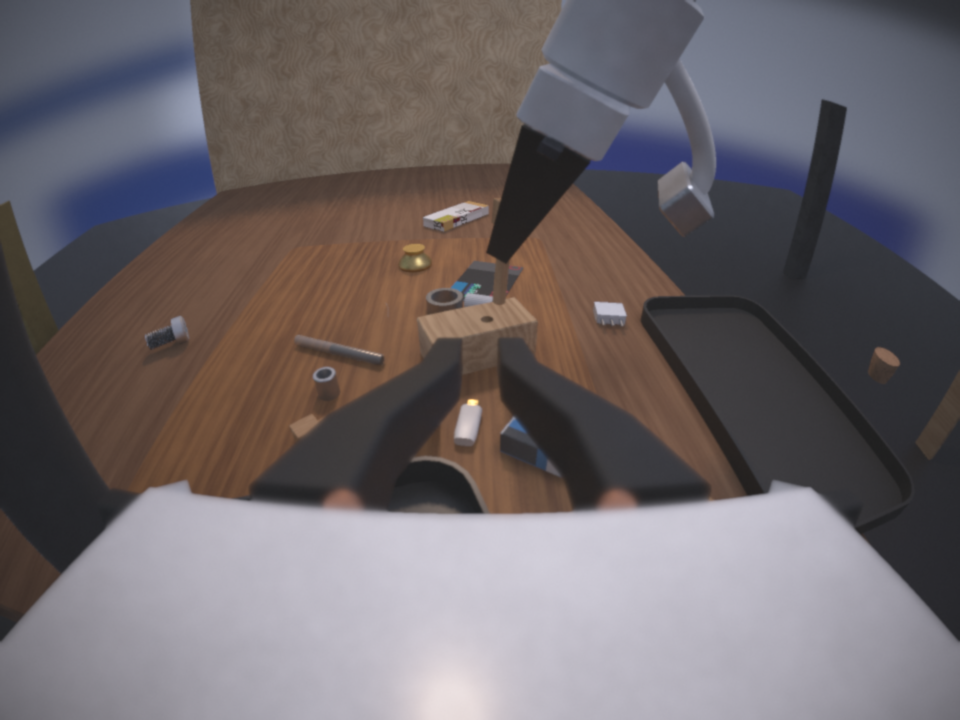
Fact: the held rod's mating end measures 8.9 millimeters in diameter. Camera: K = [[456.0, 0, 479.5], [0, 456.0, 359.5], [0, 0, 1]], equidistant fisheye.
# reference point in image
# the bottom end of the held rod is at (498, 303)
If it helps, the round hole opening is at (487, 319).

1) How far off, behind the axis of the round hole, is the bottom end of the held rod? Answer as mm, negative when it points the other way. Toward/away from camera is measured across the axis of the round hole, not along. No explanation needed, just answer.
-5.5

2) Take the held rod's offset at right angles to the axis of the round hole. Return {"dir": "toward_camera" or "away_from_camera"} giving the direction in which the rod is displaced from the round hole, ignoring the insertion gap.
{"dir": "toward_camera"}

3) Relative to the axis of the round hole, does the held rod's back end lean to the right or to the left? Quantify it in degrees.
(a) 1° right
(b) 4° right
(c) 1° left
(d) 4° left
b

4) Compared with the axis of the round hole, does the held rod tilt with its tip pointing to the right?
no

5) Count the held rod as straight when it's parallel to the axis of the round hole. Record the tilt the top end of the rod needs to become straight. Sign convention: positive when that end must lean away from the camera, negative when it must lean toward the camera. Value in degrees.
-5°

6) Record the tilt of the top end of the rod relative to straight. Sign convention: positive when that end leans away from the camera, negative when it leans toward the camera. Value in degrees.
5°
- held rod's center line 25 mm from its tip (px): (501, 268)
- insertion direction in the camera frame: [0.01, 0.80, 0.59]
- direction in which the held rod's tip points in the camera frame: [-0.07, 0.85, 0.53]
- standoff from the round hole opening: 16.2 mm
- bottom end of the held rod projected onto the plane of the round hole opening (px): (498, 323)
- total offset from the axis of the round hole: 9.7 mm
